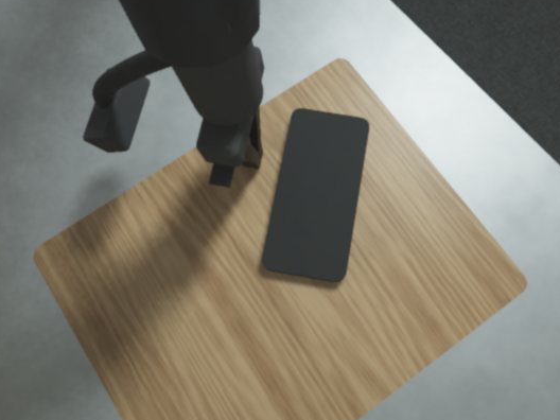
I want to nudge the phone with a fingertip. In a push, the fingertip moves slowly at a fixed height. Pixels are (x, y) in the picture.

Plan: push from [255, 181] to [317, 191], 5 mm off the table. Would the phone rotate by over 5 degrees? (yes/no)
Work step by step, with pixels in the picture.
In the picture, it goes mostly right.
The center of mass is at [317, 191].
The push's line passes through the center of mass.
Pushing right, through the center of mass, slides it with almost no turn.
Answer: no
